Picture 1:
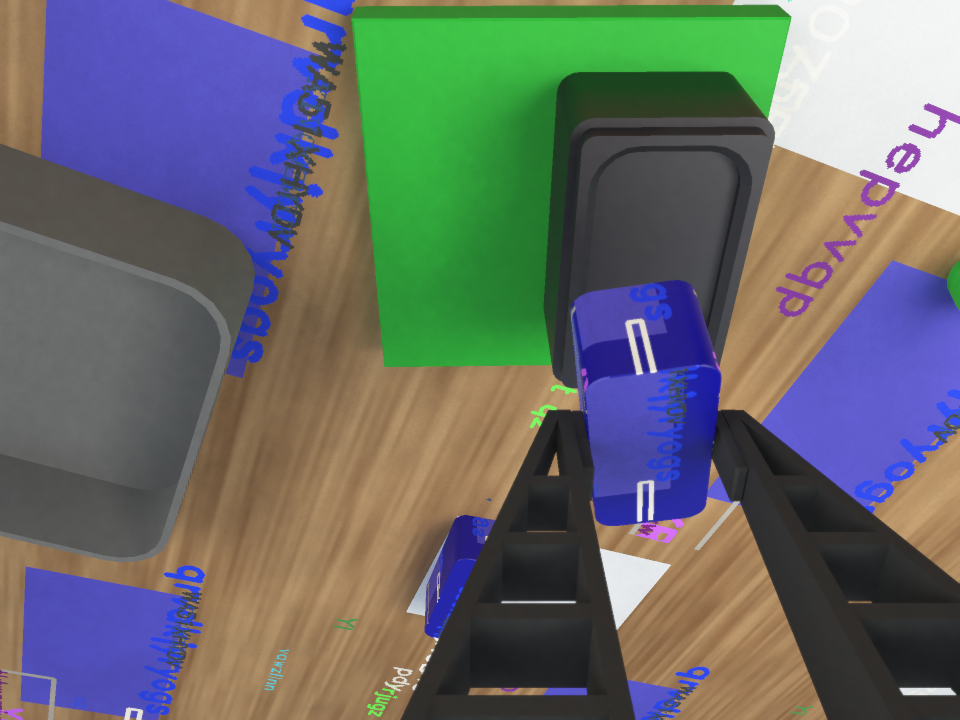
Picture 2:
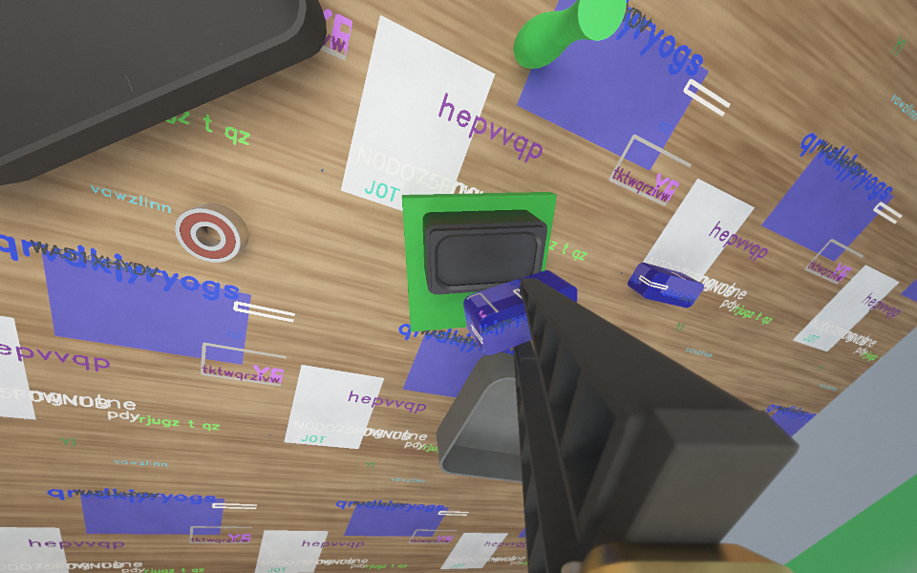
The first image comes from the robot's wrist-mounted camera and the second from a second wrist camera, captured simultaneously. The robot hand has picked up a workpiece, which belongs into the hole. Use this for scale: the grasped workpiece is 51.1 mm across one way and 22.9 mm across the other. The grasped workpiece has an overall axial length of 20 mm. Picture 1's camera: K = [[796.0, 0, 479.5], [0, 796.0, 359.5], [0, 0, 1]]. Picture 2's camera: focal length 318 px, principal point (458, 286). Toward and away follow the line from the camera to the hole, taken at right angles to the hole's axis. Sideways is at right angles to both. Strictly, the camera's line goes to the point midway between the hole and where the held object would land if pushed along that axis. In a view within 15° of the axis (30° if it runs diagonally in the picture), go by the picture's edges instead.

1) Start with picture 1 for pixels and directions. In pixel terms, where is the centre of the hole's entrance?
(656, 276)
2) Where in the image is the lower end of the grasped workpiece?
(633, 373)
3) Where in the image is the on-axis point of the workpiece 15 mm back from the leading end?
(646, 433)
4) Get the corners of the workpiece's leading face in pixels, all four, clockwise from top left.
(568, 293), (696, 275), (684, 437), (583, 449)
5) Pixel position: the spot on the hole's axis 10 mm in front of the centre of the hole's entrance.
(664, 300)
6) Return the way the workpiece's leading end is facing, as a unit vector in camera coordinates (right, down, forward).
[-0.04, -0.76, 0.65]
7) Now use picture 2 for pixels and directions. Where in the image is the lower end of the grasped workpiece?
(510, 301)
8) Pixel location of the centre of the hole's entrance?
(488, 261)
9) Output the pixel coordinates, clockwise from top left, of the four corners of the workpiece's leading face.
(461, 297), (552, 267), (552, 304), (467, 334)
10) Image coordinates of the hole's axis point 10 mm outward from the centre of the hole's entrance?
(493, 268)
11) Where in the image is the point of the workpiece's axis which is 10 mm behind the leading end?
(520, 310)
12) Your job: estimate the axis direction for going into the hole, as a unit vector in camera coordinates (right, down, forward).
[-0.17, -0.46, 0.87]
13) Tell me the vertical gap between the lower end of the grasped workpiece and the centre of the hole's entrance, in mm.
29.4 mm
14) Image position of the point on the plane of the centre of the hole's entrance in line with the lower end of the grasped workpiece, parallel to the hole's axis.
(495, 276)
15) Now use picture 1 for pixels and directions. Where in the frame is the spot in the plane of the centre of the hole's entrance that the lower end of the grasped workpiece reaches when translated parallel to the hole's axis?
(611, 293)
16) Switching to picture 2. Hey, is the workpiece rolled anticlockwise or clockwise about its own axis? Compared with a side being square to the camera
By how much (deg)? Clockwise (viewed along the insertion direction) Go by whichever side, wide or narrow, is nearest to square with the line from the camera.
Clockwise, 34°
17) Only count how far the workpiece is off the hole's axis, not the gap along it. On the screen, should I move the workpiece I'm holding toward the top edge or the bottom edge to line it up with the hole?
top
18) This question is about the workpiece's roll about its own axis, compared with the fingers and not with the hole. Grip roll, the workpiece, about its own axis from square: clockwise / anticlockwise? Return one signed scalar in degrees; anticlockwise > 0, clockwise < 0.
9
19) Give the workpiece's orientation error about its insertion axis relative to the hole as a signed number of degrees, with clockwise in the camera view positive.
-9°
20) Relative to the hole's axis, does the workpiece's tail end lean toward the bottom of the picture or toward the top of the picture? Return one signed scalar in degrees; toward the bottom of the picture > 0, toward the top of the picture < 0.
-1
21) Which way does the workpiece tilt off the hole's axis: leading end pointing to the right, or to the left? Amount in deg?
Left, 11°
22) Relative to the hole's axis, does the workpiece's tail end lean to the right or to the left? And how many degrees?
Right, 11°
